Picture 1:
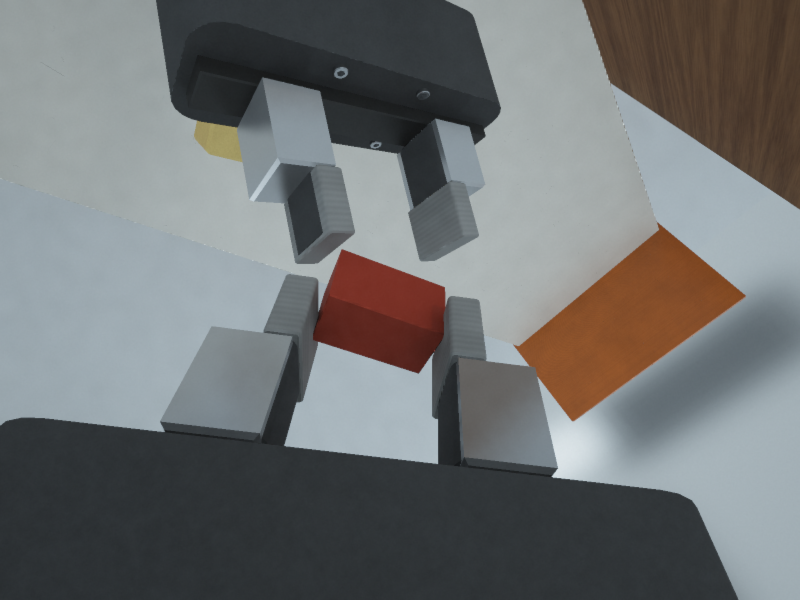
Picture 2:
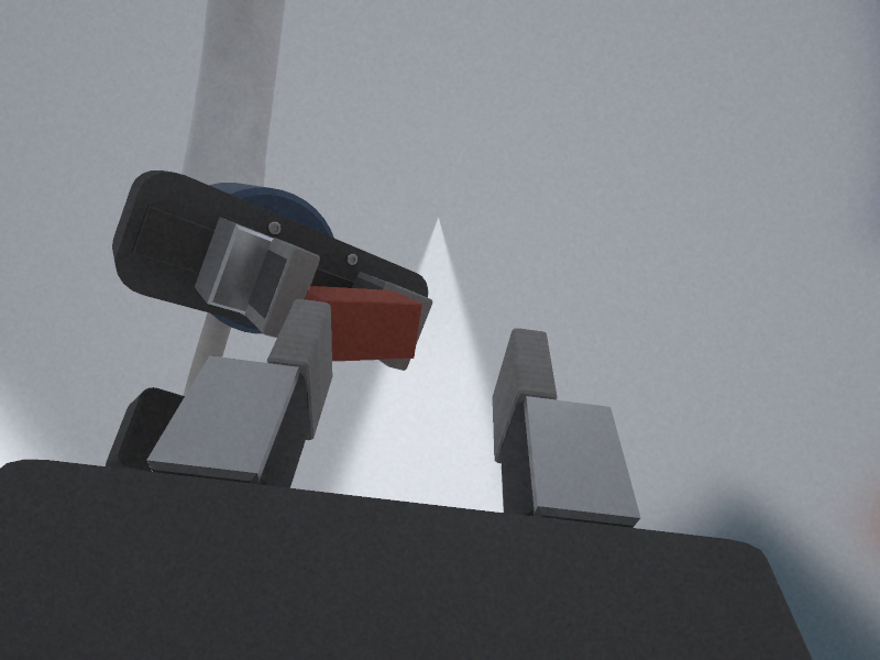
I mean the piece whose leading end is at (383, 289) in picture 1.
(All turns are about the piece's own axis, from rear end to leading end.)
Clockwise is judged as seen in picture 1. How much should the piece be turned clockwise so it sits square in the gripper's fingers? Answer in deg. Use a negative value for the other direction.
-15
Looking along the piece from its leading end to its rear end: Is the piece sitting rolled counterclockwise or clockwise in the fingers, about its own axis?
Counterclockwise
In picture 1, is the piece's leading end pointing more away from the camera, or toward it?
Away
